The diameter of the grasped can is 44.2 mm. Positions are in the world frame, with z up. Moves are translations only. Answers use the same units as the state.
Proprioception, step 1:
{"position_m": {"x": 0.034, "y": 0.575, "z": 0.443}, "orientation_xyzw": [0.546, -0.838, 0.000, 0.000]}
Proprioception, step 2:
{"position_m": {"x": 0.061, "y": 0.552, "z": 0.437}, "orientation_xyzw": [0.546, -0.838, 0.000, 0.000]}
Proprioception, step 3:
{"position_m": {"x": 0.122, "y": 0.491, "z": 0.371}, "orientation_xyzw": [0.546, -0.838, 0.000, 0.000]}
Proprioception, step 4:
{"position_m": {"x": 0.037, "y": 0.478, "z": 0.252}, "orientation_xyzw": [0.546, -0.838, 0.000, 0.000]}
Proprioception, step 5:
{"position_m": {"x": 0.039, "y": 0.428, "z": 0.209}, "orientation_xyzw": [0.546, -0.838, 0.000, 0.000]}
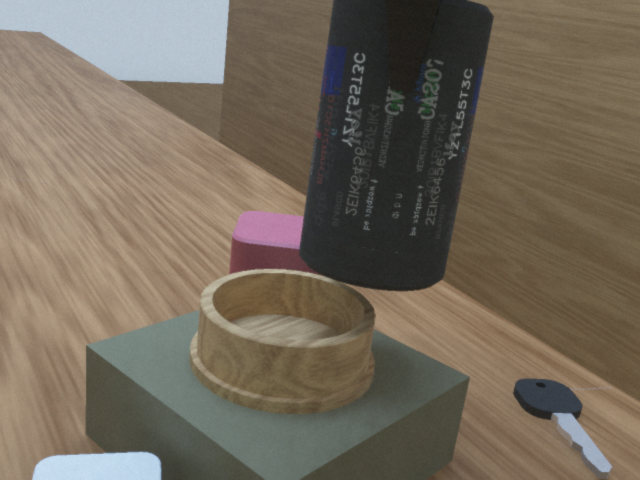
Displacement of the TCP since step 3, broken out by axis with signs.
{"x": -0.083, "y": -0.063, "z": -0.162}
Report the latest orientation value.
[0.546, -0.838, 0.000, 0.000]
